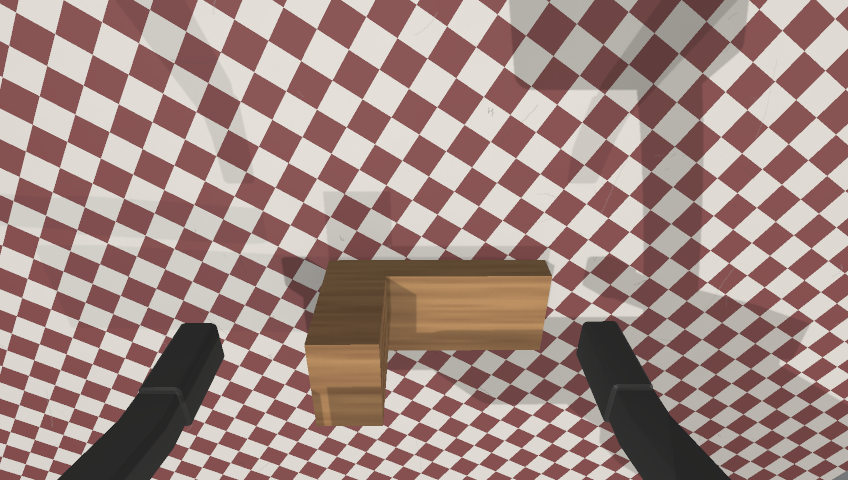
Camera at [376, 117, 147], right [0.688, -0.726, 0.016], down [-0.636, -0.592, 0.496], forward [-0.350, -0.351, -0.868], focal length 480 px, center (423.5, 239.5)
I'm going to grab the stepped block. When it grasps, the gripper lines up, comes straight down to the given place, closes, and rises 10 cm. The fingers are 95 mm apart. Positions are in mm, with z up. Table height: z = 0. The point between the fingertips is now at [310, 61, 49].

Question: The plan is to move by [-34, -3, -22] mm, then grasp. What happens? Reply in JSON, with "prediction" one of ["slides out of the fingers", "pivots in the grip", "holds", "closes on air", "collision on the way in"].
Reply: {"prediction": "holds"}

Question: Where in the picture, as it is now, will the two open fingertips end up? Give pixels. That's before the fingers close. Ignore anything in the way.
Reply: [199, 357] and [484, 355]

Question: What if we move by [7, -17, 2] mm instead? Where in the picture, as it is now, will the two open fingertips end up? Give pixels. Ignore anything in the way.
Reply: [290, 362] and [641, 360]

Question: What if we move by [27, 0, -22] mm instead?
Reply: [299, 235] and [629, 234]

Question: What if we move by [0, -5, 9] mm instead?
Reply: [224, 375] and [600, 373]
